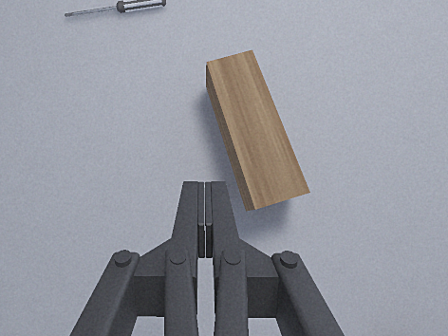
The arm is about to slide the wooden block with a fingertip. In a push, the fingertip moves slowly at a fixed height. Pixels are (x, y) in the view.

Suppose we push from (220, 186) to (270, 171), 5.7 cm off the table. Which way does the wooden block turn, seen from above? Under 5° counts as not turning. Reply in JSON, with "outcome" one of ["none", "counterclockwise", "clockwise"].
{"outcome": "counterclockwise"}
